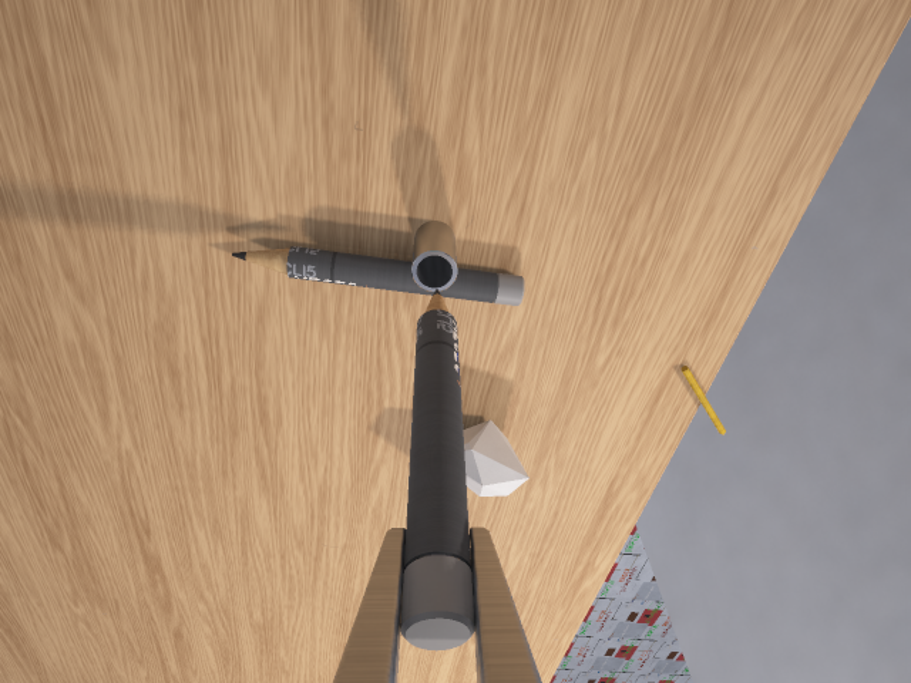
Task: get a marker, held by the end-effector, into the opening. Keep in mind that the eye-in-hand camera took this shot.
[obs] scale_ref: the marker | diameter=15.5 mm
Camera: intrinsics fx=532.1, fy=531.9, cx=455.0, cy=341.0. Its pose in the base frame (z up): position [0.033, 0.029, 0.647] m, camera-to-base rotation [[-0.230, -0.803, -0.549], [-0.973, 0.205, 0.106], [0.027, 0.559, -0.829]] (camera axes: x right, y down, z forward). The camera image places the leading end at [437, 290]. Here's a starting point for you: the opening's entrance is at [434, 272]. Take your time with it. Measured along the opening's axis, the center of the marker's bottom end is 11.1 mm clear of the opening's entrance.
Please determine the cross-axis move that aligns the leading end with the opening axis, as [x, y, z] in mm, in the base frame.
[3.4, 0.2, 0.0]
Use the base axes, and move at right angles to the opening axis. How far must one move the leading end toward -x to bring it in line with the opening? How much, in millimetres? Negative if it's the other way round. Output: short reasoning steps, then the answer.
Move to the right ≈ -1.1 mm, along [-0.26, -0.97, 0.00]
Move further from the camera ≈ -3.2 mm, along [-0.97, 0.26, 0.00]
x: -1.1 × -0.26 + -3.2 × -0.97 = 3.4 mm
Answer: -3.4
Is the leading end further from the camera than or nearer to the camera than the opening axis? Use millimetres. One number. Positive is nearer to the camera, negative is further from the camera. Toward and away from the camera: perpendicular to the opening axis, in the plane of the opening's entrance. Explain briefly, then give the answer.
Leading end at [437, 290], opening at [434, 272]
Gap along the axis ≈ 11.1 mm
Pushed straight in, it lands at [437, 278]
Its miss has a component of 6.6 px further from the camera
Scale that way ≈ 2.03 px/mm
Offset = 6.6 / 2.03 = 3.3 mm
Answer: -3.3
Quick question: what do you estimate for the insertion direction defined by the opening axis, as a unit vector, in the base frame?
[0.00, 0.00, -1.00]
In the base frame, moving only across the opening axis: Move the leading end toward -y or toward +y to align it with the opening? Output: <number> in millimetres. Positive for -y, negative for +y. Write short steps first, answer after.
Move to the right ≈ -1.1 mm, along [-0.26, -0.97, 0.00]
Move further from the camera ≈ -3.2 mm, along [-0.97, 0.26, 0.00]
y: -1.1 × -0.97 + -3.2 × 0.26 = 0.2 mm
Answer: -0.2
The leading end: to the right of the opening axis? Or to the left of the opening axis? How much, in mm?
1.1 mm right
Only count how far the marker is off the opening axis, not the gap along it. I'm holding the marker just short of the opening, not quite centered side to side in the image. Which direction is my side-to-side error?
Rightward.
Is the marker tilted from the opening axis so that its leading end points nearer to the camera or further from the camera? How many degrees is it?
1° nearer
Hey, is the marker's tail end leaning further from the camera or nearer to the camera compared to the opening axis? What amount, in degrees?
1° further
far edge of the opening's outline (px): [434, 288]
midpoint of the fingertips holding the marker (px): [437, 532]
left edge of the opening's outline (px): [416, 271]
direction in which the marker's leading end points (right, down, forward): [-0.03, -0.58, 0.81]
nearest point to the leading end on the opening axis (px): [434, 283]
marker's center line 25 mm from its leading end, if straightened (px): [436, 321]
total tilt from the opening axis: 1°
